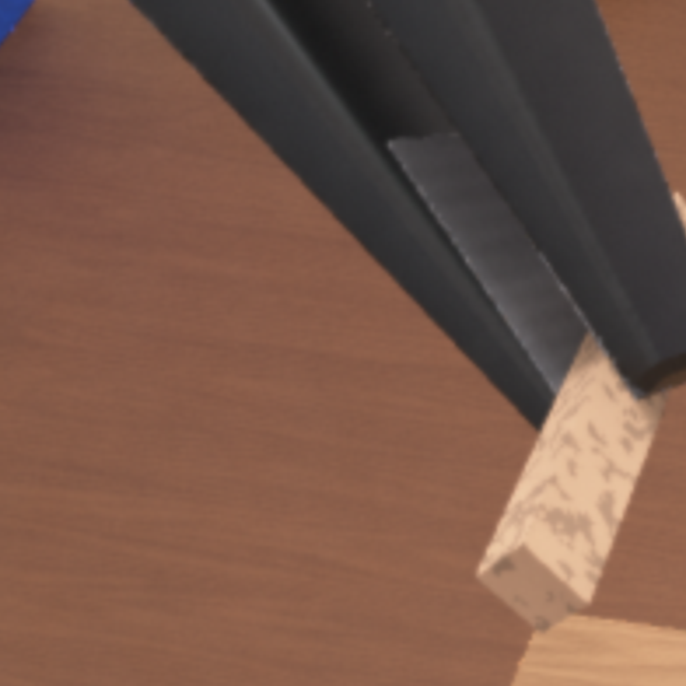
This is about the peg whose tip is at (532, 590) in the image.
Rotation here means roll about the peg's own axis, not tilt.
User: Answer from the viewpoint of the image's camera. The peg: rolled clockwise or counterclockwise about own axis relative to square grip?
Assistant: clockwise

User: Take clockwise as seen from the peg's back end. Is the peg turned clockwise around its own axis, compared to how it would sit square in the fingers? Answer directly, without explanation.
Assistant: no

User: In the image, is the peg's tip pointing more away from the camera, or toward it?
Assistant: toward
